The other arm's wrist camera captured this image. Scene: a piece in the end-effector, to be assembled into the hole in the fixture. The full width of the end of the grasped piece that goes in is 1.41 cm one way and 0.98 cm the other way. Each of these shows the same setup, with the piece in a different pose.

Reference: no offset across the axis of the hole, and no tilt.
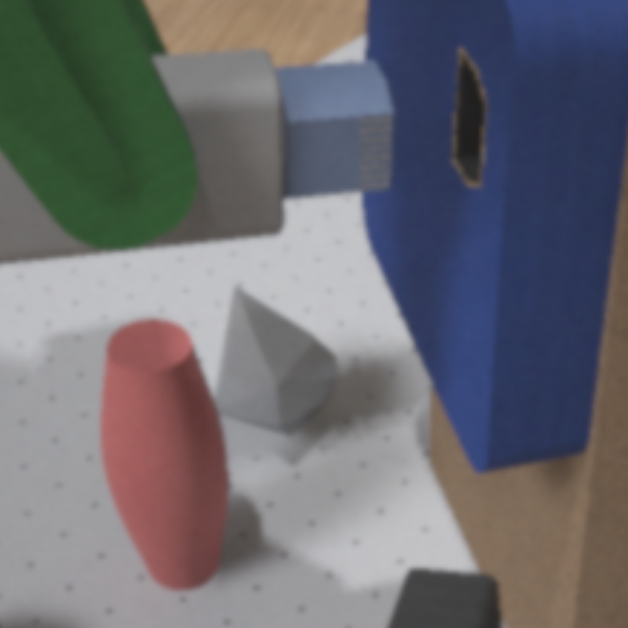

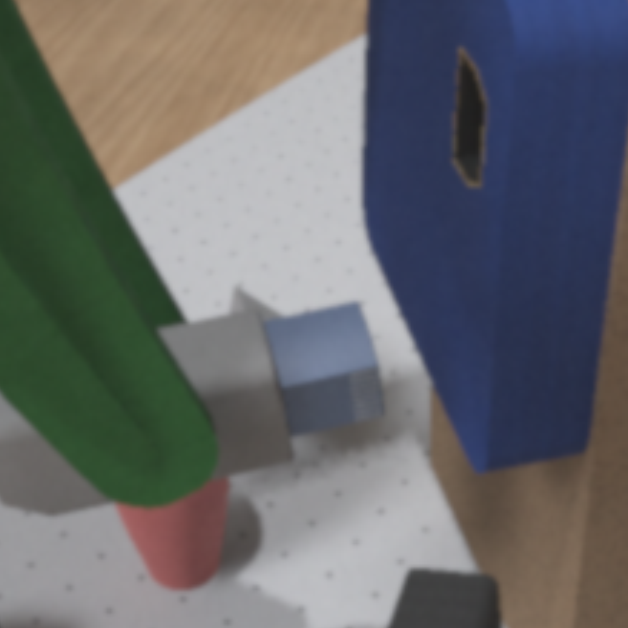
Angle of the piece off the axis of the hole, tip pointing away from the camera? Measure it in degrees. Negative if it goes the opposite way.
-4

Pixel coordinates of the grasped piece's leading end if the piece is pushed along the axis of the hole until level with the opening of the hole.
(458, 350)

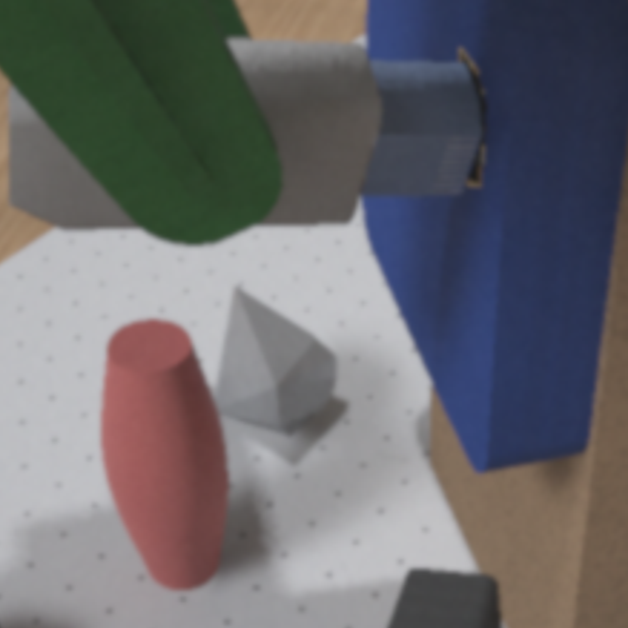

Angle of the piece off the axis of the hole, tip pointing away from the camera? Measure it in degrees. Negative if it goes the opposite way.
+5

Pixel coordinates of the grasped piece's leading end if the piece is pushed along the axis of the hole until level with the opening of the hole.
(475, 134)

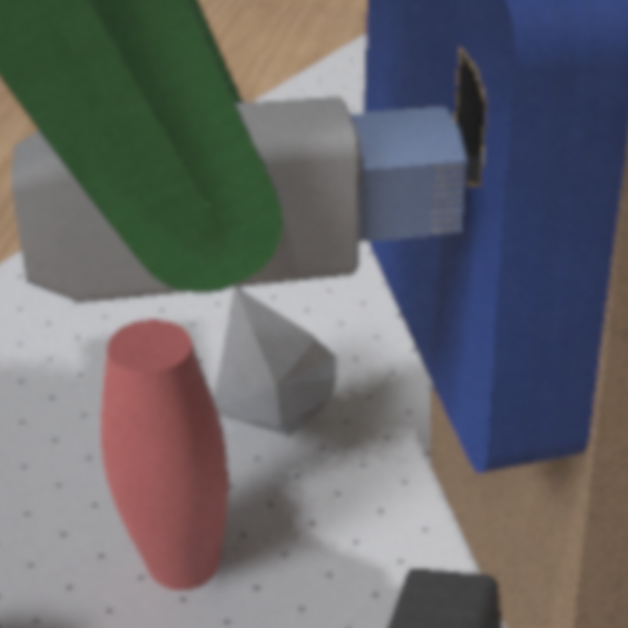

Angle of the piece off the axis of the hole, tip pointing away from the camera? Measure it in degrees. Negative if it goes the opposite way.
-1

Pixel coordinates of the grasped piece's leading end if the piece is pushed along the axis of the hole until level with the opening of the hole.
(467, 175)

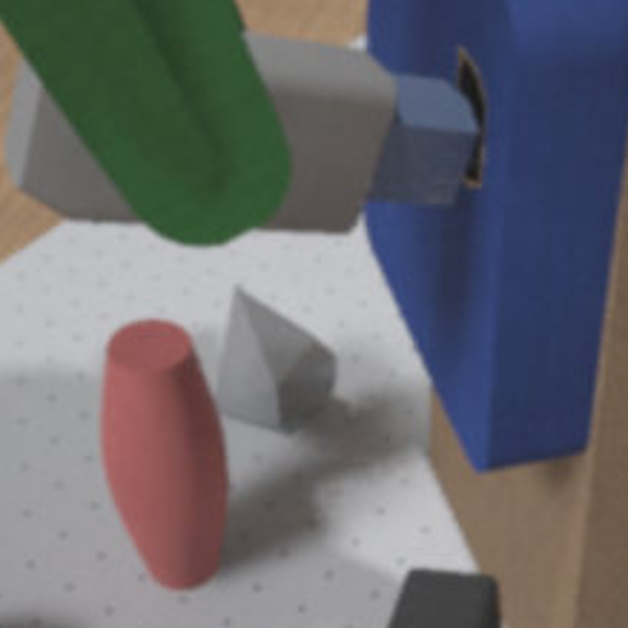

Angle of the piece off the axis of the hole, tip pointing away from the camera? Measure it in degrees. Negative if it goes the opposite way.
+19

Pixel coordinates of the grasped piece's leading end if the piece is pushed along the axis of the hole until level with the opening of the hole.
(467, 148)

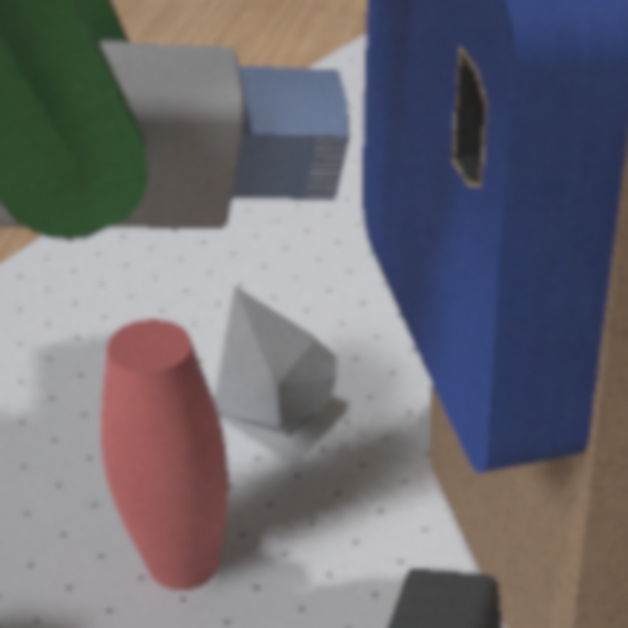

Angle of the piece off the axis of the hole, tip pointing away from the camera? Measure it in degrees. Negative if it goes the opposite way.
+4

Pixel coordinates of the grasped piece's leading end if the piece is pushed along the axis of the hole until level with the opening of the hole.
(460, 130)
